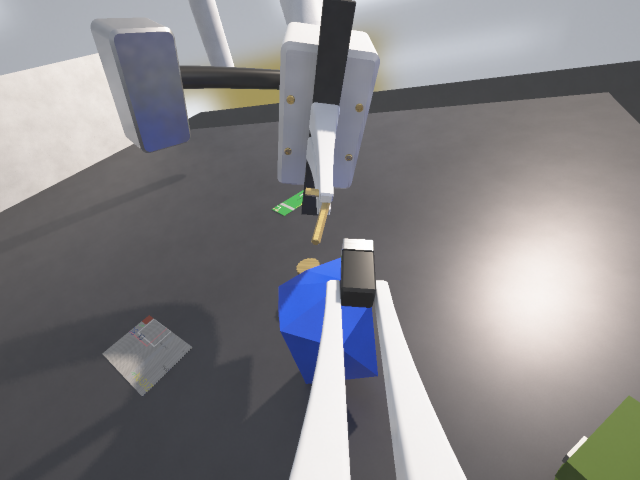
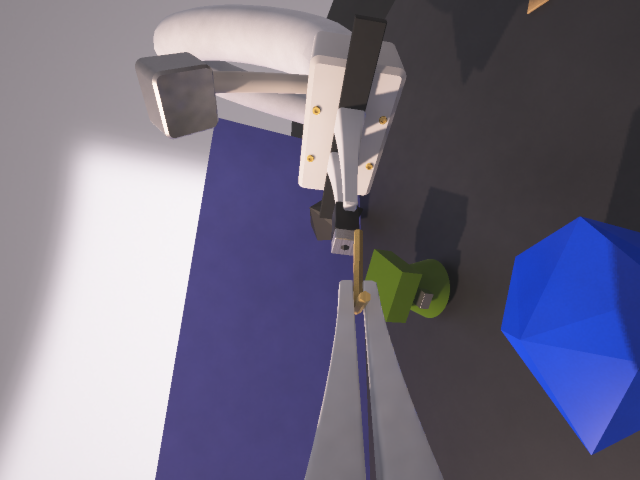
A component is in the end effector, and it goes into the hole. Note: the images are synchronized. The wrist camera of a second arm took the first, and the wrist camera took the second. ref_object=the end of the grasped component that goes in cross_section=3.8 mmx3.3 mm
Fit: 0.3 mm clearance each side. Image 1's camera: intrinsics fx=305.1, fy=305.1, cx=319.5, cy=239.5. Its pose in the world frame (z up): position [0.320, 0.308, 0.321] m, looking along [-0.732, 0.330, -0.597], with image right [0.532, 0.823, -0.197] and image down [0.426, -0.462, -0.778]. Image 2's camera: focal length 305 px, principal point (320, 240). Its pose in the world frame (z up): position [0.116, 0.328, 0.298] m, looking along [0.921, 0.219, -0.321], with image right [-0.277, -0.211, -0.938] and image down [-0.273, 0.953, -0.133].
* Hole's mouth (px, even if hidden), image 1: (356, 248)
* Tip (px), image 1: (315, 242)
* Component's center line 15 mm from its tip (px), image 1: (322, 218)
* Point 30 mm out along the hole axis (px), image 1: (356, 200)
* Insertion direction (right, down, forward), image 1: [-0.08, 0.72, -0.69]
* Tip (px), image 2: (358, 231)
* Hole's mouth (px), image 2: (345, 247)
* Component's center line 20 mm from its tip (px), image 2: (357, 276)
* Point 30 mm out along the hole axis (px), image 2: (345, 308)
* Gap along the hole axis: 4 mm
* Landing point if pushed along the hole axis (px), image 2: (358, 224)
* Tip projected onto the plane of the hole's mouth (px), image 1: (314, 249)
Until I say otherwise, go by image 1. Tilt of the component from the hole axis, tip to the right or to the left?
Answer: Left
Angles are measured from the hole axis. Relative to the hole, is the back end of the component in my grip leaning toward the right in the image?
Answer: Yes
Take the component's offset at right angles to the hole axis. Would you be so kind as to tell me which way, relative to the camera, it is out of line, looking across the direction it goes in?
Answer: Away from the camera
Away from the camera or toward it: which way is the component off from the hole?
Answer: away
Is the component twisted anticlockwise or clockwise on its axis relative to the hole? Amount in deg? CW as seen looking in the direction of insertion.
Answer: Can't tell exactly from this view: probably between 7 degrees clockwise and 22 degrees anticlockwise. I'd look again from closer, or from another side.
